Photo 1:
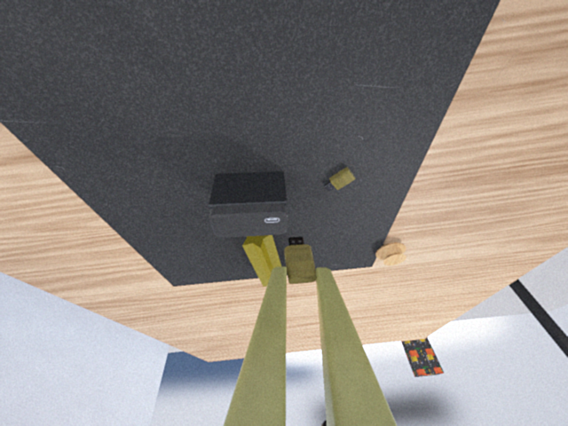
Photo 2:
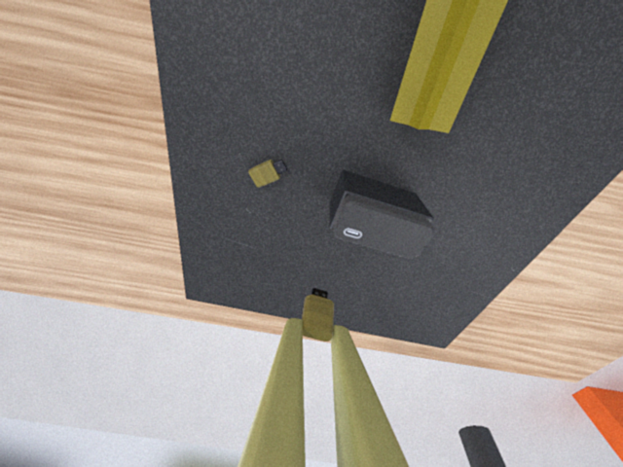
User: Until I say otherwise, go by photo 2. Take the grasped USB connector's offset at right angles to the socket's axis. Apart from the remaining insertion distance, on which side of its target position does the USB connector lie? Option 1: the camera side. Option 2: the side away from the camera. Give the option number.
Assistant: 2

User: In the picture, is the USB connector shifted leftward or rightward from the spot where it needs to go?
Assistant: It's shifted leftward.

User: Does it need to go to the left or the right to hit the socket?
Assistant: right
